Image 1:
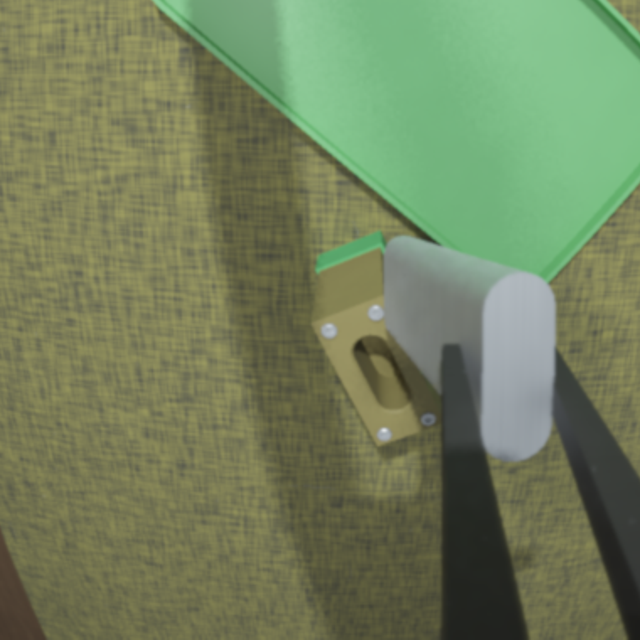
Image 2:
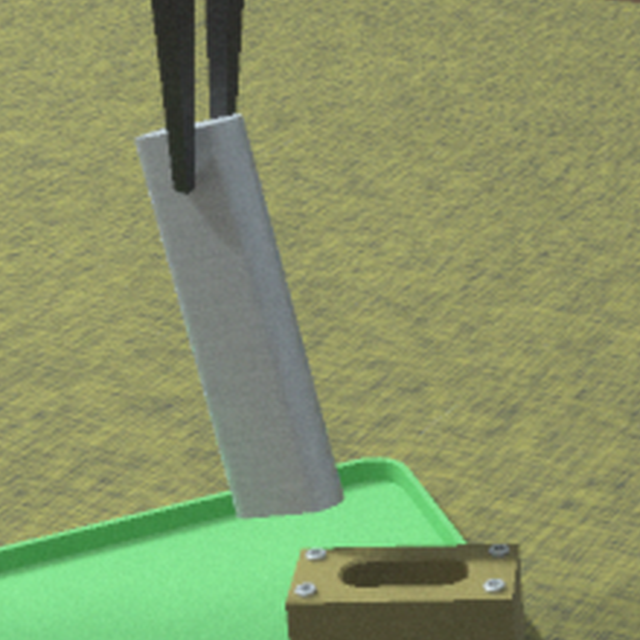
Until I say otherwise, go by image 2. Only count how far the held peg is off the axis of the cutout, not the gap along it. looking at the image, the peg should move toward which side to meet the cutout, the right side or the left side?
the right side
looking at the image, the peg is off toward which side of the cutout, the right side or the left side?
the left side
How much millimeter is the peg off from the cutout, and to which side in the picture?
32.5 mm to the left
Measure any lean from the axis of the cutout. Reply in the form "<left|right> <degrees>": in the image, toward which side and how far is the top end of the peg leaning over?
left 9
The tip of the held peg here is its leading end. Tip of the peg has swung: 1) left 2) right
2
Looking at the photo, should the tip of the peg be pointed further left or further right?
It should be pointed further left.
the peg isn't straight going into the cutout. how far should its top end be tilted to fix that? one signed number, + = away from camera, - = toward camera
-15°
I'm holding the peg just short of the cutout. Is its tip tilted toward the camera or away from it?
Toward the camera.
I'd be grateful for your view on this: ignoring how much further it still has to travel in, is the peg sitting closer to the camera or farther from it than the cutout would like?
farther
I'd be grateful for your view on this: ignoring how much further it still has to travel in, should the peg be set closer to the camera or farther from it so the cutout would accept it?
closer
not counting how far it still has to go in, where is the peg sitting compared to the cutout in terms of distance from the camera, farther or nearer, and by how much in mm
farther, 30.4 mm
